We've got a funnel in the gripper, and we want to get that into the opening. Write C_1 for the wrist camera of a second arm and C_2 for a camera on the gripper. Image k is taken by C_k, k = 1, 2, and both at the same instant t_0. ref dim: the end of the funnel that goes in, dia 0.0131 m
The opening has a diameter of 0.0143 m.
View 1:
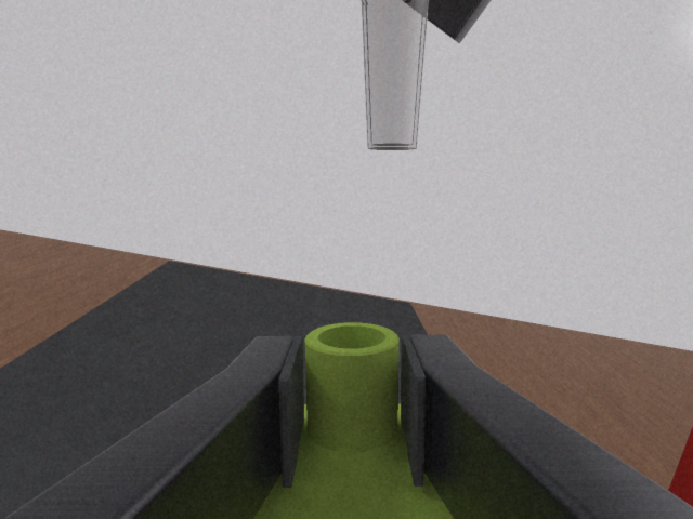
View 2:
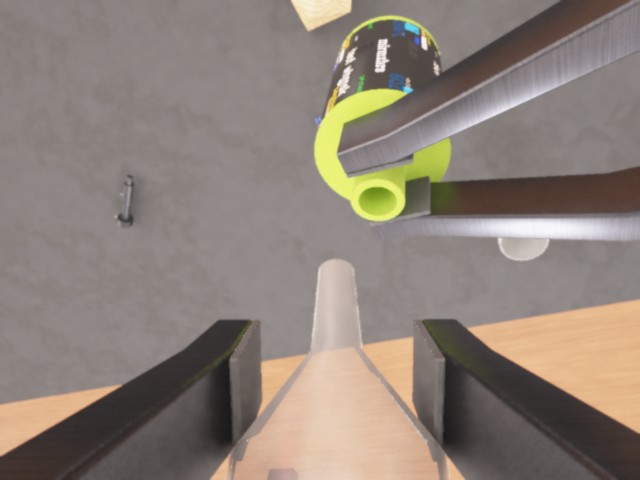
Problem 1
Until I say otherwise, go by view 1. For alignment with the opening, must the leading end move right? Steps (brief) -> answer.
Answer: Leading end at (392, 148), opening at (351, 336)
Gap along the axis ≈ 39.0 mm
Pushed straight in, it lands at (390, 324)
Its miss has a component of 38.6 px right
Scale that way ≈ 4.57 px/mm
Offset = 38.6 / 4.57 = 8.4 mm
Answer: no
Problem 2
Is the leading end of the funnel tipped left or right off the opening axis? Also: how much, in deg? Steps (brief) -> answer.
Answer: Leading end at (392, 148)
20 mm back along its center line: (393, 46)
If it were straight, that would be at (392, 48)
The difference has a component of 0.6 px right
At about 4.95 px/mm, that's 0.6 / 4.95 = 0.1 mm
Its rear end leans asin(0.1 / 20) = 0° that way
Answer: 0°
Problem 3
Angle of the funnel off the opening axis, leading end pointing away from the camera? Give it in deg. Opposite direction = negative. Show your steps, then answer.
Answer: If it were straight, the funnel would be seen about 93° from end-on
It's seen about 86° from end-on
Its rear end leans 93 - 86 = 7° towards the camera, so its leading end points away from the camera
Answer: +7
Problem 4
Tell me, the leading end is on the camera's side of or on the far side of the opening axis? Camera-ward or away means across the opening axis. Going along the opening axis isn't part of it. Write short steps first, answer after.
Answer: View 1: leading end at (392, 148), opening at (351, 336)
View 2: leading end at (336, 271), opening at (377, 201)
Let g be the gap along the axis, d the offset away from view 1's camera, and s the offset to the right in view 1
s ≈ 8.4 mm
In view 1 it looks 39.4 mm out along the axis: 0.94 g + 0.33 d - 0.01 s = 39.4
In view 2 it looks -10.6 mm across the axis (right is positive): -0.94 d - 0.33 s = -10.6
Solving: g = 39.1 mm, d = 8.3 mm
Answer: far side
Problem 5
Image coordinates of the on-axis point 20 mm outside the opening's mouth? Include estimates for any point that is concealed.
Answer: (351, 242)
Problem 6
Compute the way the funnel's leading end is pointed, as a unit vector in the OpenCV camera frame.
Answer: [0.00, 0.95, 0.30]
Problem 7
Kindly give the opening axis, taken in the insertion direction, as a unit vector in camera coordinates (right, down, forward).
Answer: [0.01, 0.98, 0.17]
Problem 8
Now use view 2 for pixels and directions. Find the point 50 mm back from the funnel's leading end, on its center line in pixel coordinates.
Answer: (337, 444)
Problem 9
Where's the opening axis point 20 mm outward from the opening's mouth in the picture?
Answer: (374, 240)
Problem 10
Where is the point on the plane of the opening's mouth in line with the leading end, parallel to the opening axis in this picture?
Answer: (349, 188)
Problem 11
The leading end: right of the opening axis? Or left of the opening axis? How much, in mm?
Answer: left, 10.8 mm
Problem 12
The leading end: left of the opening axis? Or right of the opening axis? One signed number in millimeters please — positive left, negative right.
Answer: +10.8
